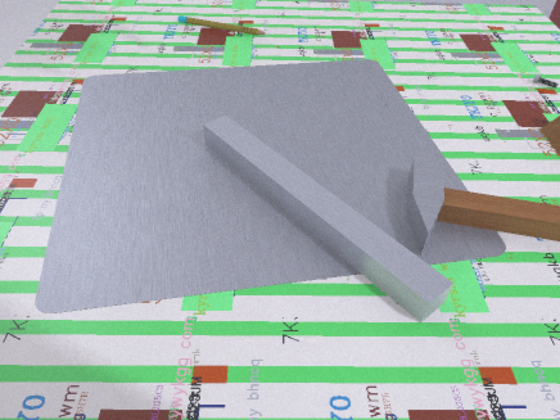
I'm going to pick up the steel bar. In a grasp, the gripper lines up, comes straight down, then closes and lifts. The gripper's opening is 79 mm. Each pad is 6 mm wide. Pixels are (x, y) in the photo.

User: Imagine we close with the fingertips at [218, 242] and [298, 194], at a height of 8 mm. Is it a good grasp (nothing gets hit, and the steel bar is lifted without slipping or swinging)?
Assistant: No.
